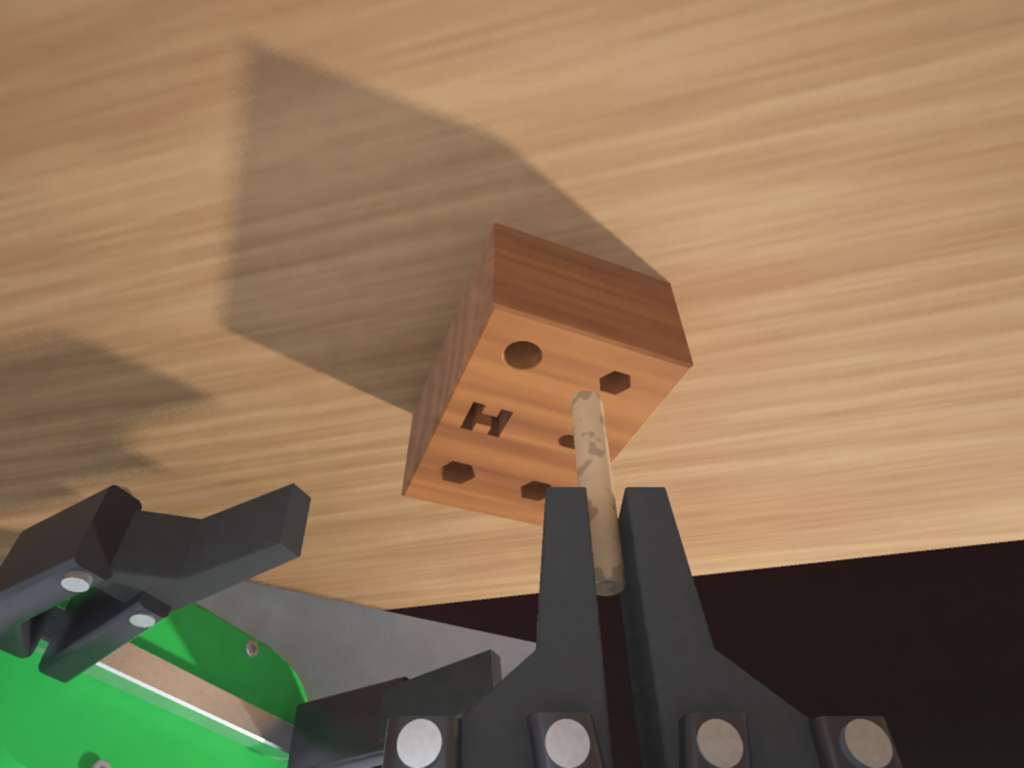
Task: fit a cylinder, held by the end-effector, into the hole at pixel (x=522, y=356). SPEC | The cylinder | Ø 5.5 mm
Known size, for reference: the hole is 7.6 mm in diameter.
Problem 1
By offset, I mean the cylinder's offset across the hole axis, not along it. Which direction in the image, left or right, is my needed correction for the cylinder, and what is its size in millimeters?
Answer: Left, 11.4 mm
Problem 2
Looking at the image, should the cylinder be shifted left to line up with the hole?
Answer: Yes
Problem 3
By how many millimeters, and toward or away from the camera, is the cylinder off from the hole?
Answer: 2.7 mm toward the camera.
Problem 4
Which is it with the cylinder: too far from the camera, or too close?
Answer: Too close to the camera, 2.7 mm.
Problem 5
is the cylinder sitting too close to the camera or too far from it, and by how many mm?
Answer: too close to the camera, 2.7 mm
